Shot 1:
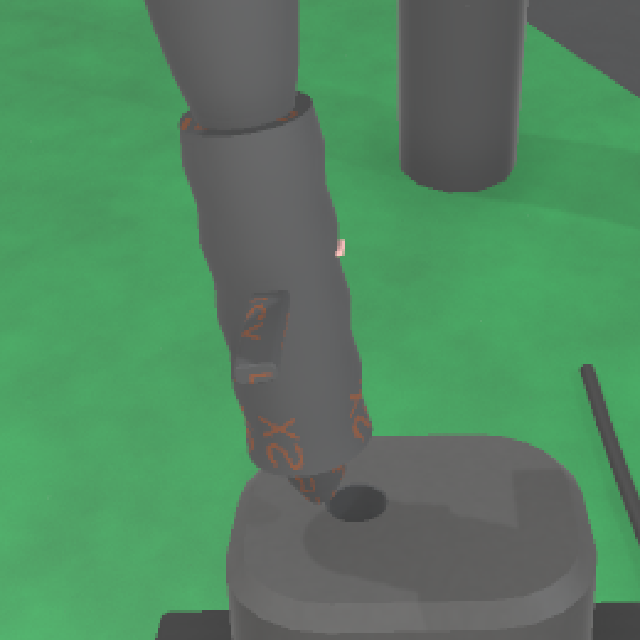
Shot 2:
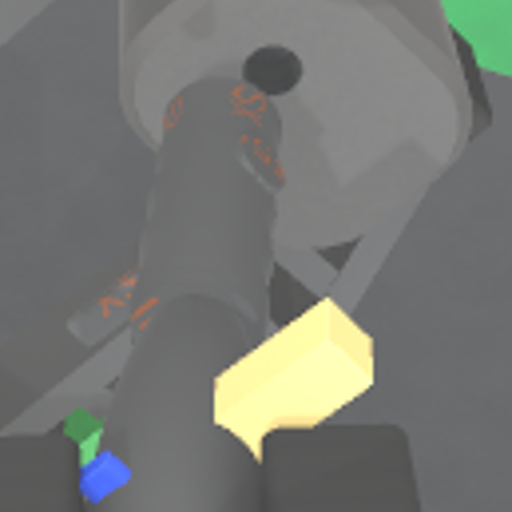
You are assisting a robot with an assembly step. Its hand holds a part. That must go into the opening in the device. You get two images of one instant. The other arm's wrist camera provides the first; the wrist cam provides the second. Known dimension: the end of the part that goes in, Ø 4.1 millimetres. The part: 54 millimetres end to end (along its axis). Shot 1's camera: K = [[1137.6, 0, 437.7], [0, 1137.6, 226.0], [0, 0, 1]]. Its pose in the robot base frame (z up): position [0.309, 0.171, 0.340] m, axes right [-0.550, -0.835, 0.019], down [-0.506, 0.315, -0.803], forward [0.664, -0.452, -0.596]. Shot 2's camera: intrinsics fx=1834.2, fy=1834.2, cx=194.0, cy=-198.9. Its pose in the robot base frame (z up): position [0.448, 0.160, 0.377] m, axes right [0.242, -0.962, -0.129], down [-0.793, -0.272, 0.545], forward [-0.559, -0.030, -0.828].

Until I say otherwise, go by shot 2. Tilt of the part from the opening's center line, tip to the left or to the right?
right
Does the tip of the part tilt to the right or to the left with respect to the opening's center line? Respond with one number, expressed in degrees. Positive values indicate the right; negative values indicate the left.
6
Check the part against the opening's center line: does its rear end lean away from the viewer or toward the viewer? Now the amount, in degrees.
4 degrees toward
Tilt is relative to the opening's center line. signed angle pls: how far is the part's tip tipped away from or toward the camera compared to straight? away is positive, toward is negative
+4°
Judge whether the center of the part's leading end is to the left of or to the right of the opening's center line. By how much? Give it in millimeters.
3.6 mm left
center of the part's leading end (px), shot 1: (321, 493)
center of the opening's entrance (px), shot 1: (357, 502)
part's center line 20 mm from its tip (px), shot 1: (270, 236)
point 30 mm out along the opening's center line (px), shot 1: (342, 104)
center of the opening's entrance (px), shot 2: (272, 71)
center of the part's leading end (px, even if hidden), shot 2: (226, 95)
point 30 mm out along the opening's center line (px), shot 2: (307, 340)
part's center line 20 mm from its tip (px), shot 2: (206, 254)
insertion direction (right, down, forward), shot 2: [-0.03, -0.40, 0.92]
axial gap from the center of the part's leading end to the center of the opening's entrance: 2.8 mm
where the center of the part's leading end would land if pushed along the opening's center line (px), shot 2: (224, 74)
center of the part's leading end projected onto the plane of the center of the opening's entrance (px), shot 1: (322, 526)
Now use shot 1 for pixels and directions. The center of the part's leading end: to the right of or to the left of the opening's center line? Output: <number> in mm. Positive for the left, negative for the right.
2.5
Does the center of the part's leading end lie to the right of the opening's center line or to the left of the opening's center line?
left
